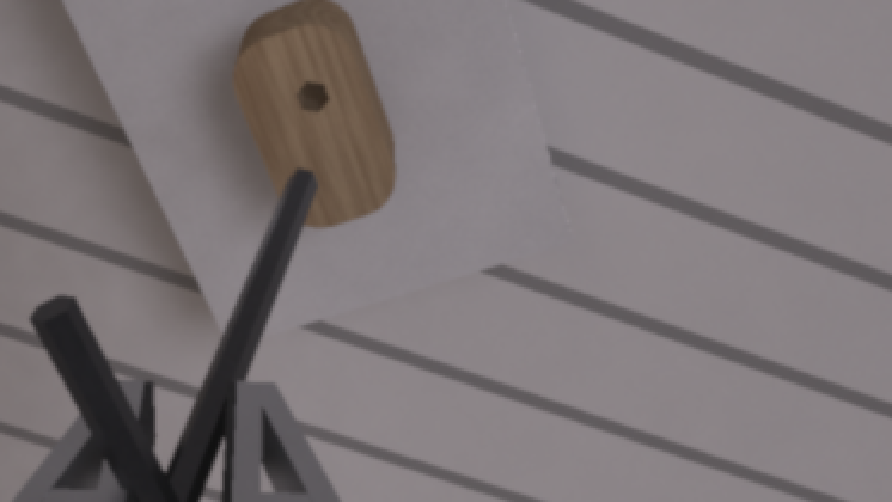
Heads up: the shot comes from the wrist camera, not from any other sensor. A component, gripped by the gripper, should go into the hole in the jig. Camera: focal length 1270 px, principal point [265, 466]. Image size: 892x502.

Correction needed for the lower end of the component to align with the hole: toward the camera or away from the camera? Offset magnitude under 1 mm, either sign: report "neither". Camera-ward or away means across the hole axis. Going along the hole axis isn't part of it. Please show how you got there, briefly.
Tip at [303, 180], hole at [312, 97]
Gap along the axis ≈ 24.2 mm
Pushed straight in, it lands at [310, 118]
Its miss has a component of 21.7 px away from the camera
Scale that way ≈ 5.89 px/mm
Offset = 21.7 / 5.89 = 3.7 mm
=> Toward
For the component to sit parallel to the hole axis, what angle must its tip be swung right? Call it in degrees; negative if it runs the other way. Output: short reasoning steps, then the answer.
Tip at [303, 180]
50 mm back along its center line: [228, 372]
If it were straight, that would be at [284, 360]
The difference has a component of 54.9 px left
At about 8.37 px/mm, that's 54.9 / 8.37 = 6.6 mm
Its tail end leans asin(6.6 / 50) = 8° that way, so its tip points right
=> -8
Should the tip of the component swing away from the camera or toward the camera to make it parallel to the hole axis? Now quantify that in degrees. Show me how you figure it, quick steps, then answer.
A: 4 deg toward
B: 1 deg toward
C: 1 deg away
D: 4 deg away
If it were straight, the component would be seen about 25° from end-on
It's seen about 29° from end-on
Its tail end leans 29 - 25 = 4° away from the camera, so its tip points toward the camera
=> D
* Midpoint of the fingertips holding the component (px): [191, 409]
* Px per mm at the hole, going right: 6.1
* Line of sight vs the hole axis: 21 deg
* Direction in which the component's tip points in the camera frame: [0.20, -0.63, 0.75]
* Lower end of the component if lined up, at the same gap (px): [306, 157]
